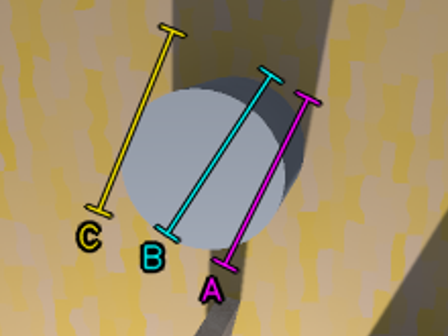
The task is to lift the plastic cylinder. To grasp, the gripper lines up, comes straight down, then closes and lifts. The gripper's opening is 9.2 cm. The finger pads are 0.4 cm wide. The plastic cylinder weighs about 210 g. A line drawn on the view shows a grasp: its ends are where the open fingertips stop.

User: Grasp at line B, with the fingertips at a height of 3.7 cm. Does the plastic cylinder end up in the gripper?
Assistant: Yes.
